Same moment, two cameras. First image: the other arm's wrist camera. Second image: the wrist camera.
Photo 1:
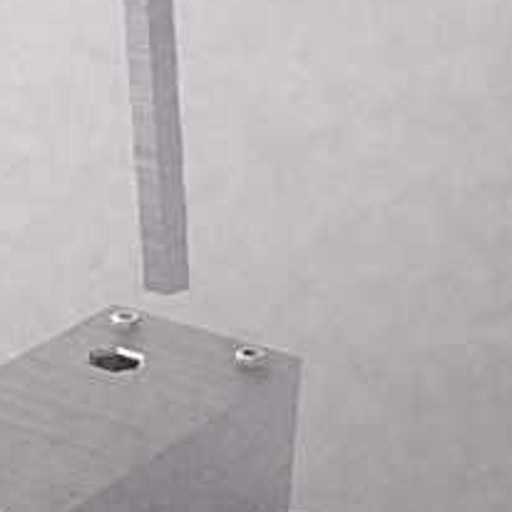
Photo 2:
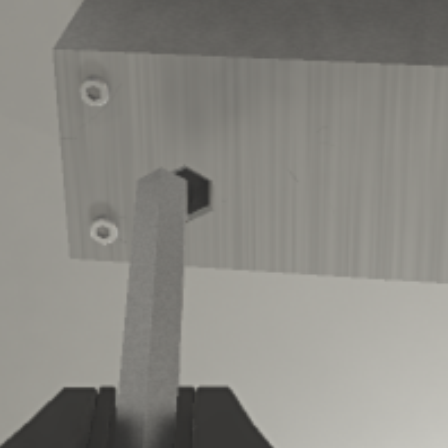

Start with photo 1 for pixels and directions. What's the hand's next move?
Tilt the gripped hex key's tail end 6° right and 7° to the far side, pivoting on its leading end. Shift the gripped hex key 6.7 mm left and 3.7 mm to the far side. Then guide it straight in.
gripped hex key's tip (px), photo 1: (168, 284)
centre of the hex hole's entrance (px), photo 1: (116, 359)
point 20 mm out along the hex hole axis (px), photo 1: (122, 226)
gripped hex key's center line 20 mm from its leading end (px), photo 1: (159, 152)
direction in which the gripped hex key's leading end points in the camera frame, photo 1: [0.08, 0.85, 0.51]
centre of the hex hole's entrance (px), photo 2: (185, 194)
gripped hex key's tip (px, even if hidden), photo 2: (162, 190)
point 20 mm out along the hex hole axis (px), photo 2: (157, 269)
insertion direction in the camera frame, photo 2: [0.17, -0.52, 0.83]
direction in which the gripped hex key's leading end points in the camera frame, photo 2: [0.01, -0.55, 0.83]
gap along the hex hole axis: 13.2 mm
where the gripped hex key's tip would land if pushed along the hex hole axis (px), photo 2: (180, 144)
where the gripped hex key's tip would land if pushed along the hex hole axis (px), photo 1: (163, 372)
